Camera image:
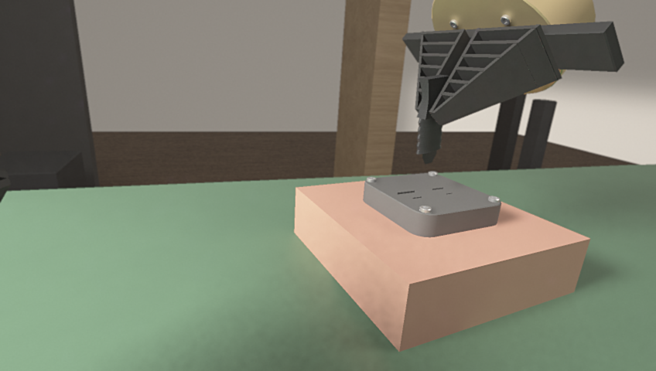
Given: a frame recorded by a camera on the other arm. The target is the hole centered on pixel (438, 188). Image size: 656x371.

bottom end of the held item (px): (427, 163)
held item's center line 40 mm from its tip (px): (433, 90)
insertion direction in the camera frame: [-0.06, 0.95, 0.31]
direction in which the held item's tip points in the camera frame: [0.04, 0.91, 0.41]
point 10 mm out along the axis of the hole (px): (441, 172)
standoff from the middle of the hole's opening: 16 mm
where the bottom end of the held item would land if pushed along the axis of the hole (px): (423, 190)
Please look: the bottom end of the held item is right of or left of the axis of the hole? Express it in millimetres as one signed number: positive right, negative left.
-8
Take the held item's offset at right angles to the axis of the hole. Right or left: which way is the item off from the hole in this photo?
It's off to the left.
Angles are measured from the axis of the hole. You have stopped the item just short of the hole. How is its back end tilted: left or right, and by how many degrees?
Left, 4°
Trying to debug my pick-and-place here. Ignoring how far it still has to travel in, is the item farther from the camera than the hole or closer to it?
Closer
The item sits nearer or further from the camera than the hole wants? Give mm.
Nearer, 8 mm.
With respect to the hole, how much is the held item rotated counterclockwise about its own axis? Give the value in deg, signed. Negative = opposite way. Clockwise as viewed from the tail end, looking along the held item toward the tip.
8
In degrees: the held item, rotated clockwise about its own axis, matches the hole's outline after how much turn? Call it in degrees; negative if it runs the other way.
8
